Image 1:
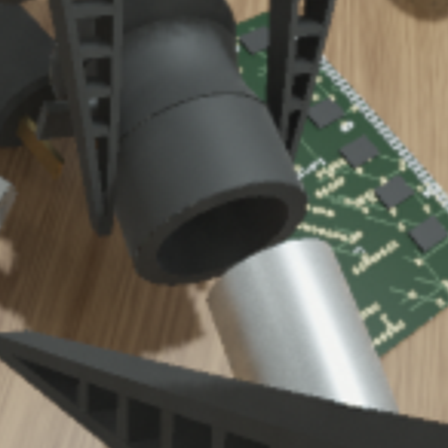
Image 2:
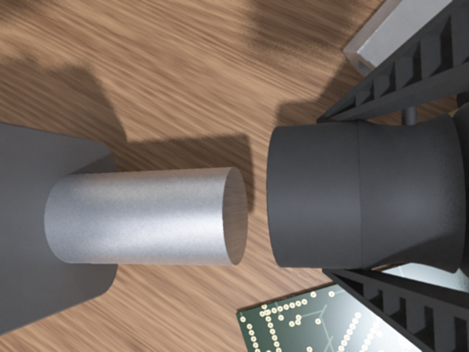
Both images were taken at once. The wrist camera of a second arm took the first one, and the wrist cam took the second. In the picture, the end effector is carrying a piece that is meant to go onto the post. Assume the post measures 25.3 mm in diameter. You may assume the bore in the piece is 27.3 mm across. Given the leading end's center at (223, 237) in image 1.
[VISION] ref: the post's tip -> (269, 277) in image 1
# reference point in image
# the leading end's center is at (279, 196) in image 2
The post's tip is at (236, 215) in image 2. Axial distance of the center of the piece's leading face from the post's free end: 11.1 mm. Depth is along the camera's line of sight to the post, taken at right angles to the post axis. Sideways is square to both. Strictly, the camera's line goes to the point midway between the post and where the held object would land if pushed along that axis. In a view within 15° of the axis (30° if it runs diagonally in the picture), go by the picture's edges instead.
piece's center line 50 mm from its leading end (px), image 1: (139, 41)
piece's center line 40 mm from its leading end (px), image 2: (449, 192)
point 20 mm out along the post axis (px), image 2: (314, 214)
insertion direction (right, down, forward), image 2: [-0.96, 0.04, 0.27]
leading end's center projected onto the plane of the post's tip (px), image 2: (238, 197)
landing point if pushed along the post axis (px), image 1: (243, 288)

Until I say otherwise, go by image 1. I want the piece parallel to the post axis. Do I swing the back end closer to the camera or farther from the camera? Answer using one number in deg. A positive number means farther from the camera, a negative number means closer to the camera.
0

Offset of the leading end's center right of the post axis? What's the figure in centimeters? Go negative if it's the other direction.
-0.52

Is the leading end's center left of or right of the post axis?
left
